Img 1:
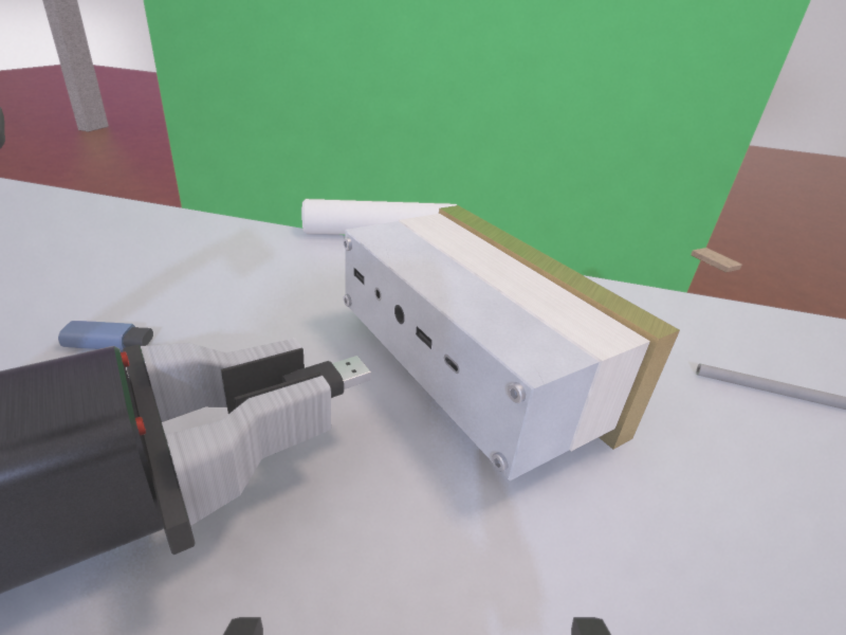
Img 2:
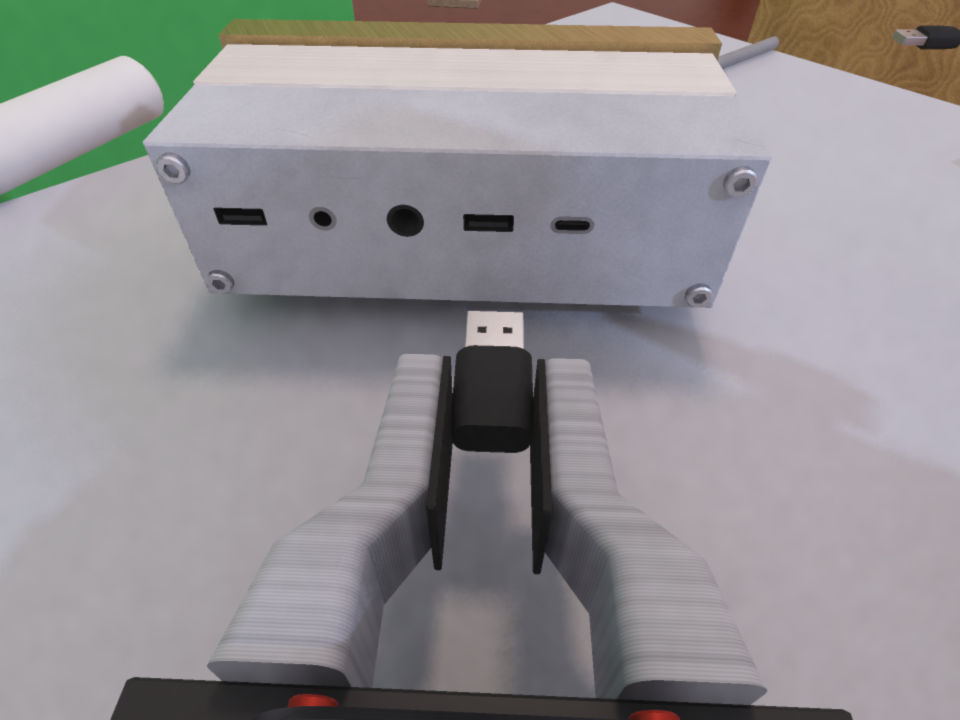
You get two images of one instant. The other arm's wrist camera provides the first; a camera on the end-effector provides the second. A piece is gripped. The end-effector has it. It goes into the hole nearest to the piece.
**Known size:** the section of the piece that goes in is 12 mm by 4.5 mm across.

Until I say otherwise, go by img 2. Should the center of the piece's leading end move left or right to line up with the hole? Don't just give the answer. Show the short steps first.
Tip at (495, 318), hole at (488, 223)
Gap along the axis ≈ 29.6 mm
Pushed straight in, it lands at (497, 237)
Its miss has a component of 9.8 px right
Scale that way ≈ 4.05 px/mm
Offset = 9.8 / 4.05 = 2.4 mm
Answer: left
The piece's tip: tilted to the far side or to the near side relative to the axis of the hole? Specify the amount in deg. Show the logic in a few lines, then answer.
If it were straight, the piece would be seen about 43° from end-on
It's seen about 44° from end-on
Its rear end leans 44 - 43 = 1° to the far side, so its tip points to the near side
Answer: 1° to the near side
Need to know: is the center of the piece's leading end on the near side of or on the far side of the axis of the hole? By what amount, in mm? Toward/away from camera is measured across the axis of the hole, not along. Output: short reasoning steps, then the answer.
Img 2: tip at (495, 318), hole at (488, 223)
Img 1: tip at (364, 367), hole at (423, 337)
Let g be the gap along the axis, d the offset away from img 2's camera, and s the offset to the right in img 2
s ≈ 2.4 mm
In img 2 it looks 19.9 mm out along the axis: 0.56 g + 0.83 d - 0.01 s = 19.9
In img 1 it looks 26.2 mm out along the axis: 0.87 g + 0.32 d - 0.37 s = 26.2
Solving: g = 29.7 mm, d = 4.0 mm
Answer: 4.0 mm to the far side
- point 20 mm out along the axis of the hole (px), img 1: (382, 349)
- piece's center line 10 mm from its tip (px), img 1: (341, 375)
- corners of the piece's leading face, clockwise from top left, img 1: (357, 355), (371, 371), (371, 380), (357, 363)
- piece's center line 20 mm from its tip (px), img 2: (492, 391)
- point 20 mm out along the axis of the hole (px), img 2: (485, 274)
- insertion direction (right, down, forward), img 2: [0.04, -0.73, 0.68]
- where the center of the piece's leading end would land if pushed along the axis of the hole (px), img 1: (425, 348)
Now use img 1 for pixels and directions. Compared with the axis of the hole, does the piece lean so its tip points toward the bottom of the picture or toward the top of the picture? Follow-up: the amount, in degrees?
1° up
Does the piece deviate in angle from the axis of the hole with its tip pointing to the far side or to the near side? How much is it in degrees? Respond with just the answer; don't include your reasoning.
1° to the near side
